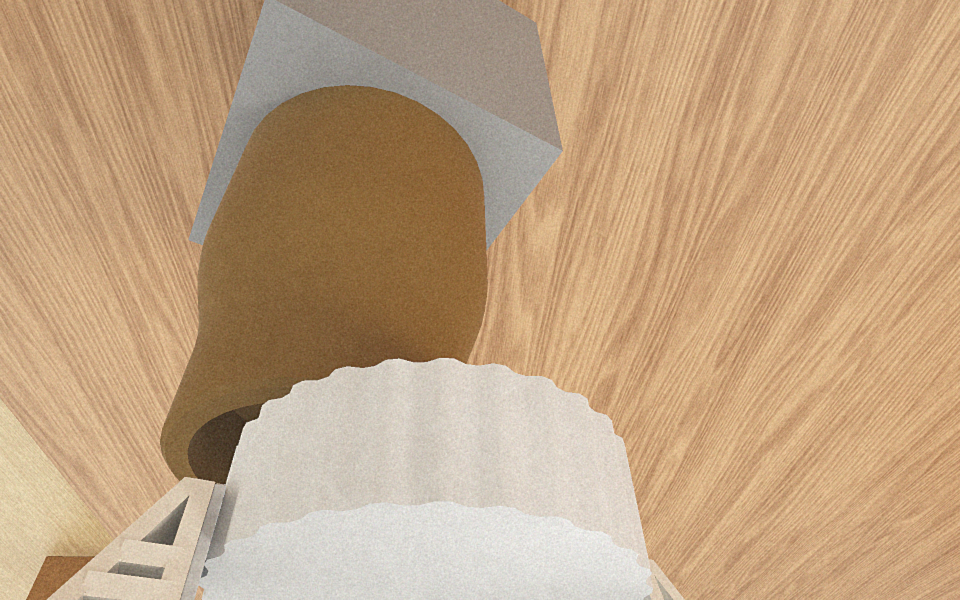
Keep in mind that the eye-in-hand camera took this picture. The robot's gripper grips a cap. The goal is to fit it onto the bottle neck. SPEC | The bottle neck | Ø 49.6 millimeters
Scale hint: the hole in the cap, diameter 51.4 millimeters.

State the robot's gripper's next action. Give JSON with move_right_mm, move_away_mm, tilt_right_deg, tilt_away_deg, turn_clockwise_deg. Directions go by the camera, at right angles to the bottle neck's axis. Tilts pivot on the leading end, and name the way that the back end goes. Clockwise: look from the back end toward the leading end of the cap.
{"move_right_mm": -18.8, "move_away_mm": 14.2, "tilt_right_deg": 0, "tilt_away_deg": 0, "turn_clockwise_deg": 0}
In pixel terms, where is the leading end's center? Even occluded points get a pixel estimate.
(434, 478)
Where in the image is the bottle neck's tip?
(314, 471)
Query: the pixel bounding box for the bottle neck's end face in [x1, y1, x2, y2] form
[164, 387, 454, 532]
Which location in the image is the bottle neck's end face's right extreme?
(453, 481)
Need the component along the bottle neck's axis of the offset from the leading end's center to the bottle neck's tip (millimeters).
7.5 mm
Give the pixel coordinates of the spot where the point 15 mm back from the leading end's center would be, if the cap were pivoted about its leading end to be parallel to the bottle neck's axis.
(430, 582)
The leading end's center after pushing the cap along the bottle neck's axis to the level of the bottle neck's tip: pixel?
(435, 435)
